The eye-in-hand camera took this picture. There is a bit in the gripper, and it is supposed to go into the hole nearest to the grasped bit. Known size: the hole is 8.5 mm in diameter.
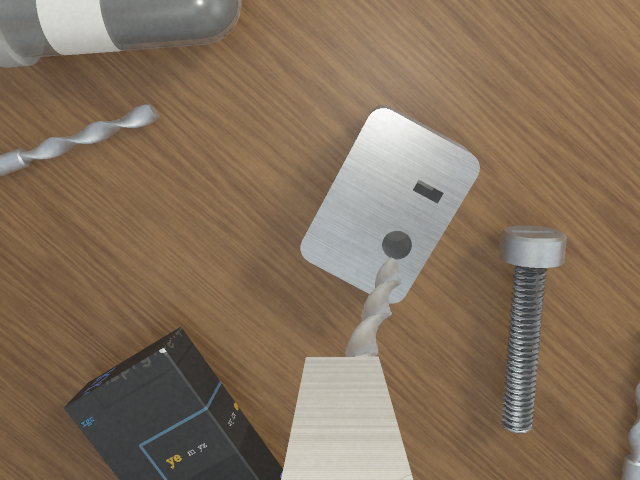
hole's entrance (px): [396, 245]
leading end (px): [393, 269]
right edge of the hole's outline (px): [411, 245]
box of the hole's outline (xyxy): [382, 230, 411, 259]
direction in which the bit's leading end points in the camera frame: [0.26, -0.37, 0.89]
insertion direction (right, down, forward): [0.10, -0.25, 0.96]
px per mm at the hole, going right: 3.5
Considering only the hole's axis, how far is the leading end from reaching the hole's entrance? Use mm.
Can't tell exactly when looking along the axis: probably 17 to 36 mm. A side view would settle it.
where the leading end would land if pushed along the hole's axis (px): [392, 245]
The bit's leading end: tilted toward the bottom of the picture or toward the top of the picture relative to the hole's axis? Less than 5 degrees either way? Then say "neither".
up
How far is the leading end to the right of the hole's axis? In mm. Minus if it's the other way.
-1
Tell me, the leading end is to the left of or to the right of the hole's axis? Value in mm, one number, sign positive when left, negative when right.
1
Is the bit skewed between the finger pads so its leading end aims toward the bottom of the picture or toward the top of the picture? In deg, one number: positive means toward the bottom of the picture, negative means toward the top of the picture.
-8
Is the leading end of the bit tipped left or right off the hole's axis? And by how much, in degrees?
9 degrees right
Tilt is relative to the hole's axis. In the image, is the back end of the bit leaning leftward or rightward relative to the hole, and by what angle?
Leftward, 9°
